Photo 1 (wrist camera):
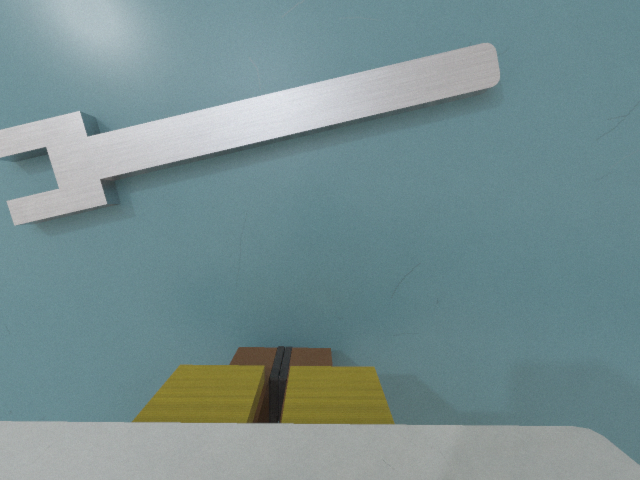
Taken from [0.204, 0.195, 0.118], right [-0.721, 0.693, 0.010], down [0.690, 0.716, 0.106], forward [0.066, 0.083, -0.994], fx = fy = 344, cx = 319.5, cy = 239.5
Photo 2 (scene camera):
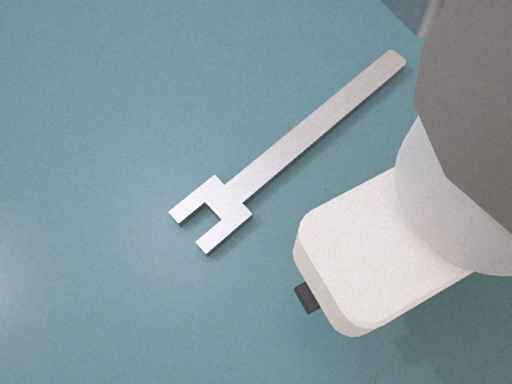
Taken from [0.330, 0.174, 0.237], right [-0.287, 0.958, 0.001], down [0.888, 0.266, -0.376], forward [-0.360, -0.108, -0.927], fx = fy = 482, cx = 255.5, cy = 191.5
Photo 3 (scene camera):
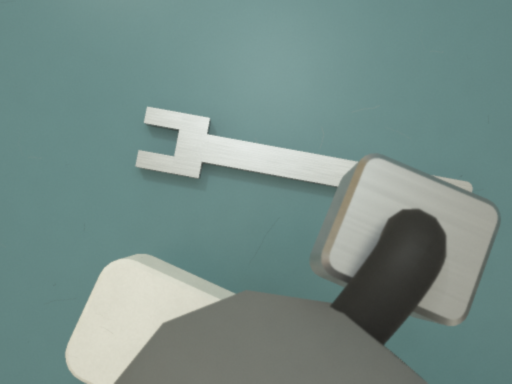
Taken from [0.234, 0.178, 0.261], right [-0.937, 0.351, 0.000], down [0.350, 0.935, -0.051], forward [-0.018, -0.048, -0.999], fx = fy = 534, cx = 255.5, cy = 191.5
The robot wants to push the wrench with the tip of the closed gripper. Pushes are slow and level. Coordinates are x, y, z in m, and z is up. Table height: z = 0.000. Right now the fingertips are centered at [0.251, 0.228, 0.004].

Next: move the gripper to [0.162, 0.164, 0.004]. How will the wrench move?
It slides, and turns counterclockwise by about 25° (seen from above).

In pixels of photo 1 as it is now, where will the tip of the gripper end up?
[344, 38]

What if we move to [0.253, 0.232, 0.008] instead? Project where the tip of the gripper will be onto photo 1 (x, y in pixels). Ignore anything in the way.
[287, 380]

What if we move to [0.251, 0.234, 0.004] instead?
[297, 377]

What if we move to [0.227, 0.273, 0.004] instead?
[424, 408]
